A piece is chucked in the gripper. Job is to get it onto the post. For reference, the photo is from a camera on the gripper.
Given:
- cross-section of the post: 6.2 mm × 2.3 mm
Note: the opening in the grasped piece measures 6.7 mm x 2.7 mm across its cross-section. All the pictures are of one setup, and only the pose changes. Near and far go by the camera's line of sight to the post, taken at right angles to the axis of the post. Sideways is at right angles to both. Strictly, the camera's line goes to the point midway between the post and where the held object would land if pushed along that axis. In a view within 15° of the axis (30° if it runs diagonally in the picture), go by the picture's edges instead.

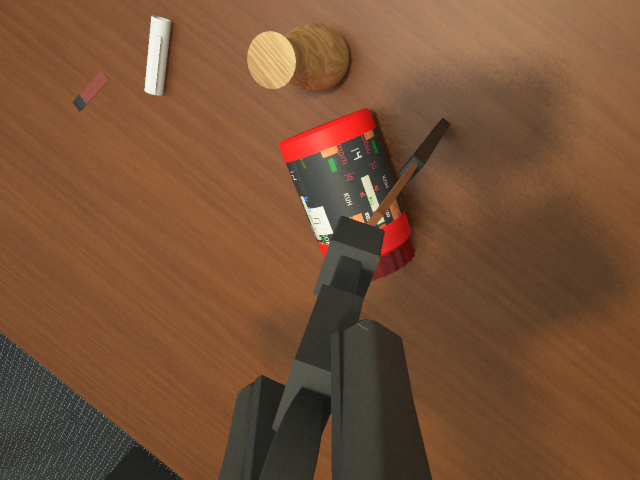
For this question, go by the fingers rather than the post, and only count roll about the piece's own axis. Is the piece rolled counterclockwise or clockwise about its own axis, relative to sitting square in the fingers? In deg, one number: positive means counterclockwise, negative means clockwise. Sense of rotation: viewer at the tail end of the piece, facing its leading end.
31.1
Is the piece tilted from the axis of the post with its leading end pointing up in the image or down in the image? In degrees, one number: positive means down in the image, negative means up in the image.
-5.1
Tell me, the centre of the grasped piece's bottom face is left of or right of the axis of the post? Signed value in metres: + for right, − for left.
0.000
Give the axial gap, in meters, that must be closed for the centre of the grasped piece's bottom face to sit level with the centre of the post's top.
0.020 m

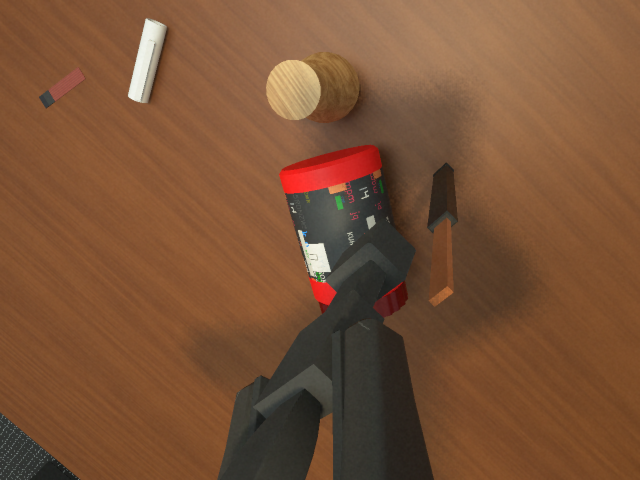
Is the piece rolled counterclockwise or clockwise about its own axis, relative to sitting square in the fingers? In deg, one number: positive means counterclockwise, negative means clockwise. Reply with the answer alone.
6.2
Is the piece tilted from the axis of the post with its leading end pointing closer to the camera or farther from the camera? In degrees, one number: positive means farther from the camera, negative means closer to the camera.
-8.5
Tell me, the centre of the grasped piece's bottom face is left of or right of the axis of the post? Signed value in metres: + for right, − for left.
-0.017
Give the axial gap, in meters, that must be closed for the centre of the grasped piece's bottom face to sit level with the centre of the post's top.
0.007 m

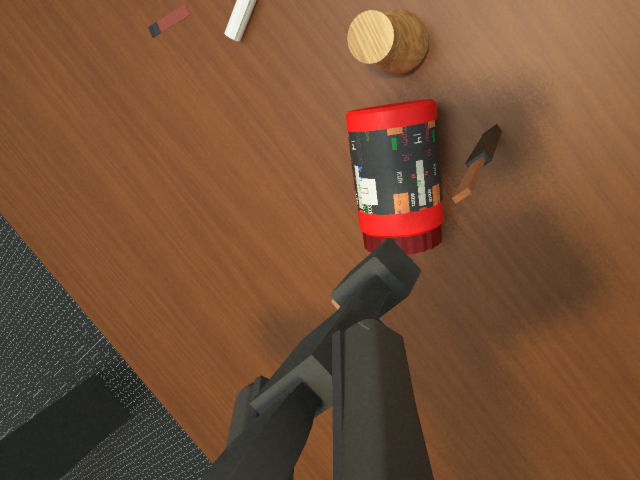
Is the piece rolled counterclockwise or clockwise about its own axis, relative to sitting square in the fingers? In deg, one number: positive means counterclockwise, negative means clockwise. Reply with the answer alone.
6.8
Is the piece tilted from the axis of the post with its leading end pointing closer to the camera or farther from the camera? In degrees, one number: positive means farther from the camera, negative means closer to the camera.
0.0
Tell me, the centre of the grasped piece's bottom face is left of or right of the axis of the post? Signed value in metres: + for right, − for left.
-0.008
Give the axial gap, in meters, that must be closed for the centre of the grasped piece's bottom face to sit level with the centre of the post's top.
0.057 m
